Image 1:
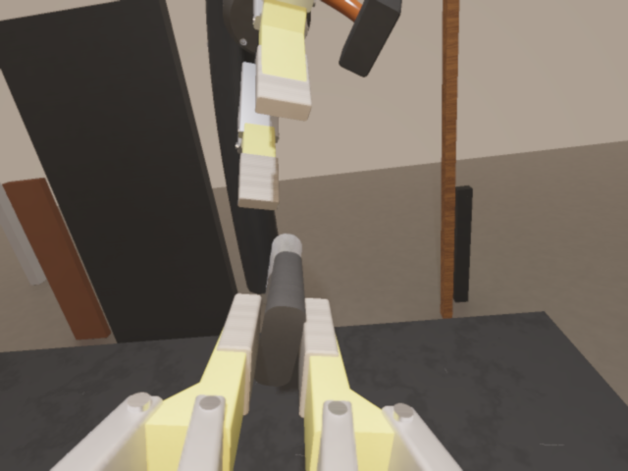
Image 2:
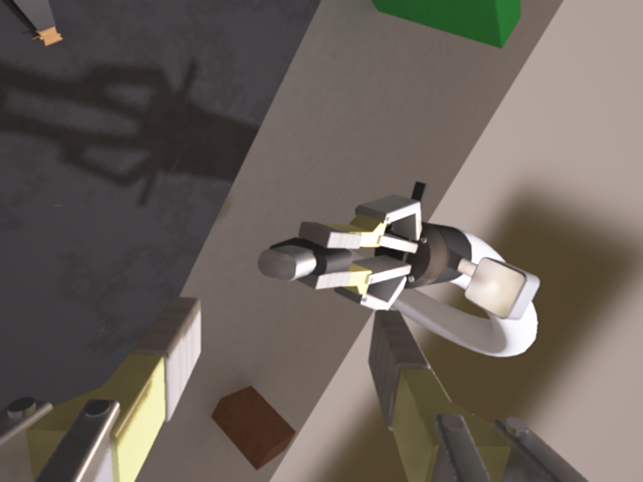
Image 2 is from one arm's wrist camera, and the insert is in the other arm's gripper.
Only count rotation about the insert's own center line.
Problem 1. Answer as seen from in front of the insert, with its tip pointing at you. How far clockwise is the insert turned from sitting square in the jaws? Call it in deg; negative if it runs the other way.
-6

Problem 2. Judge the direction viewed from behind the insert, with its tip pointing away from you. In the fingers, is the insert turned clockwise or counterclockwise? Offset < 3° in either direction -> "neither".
clockwise
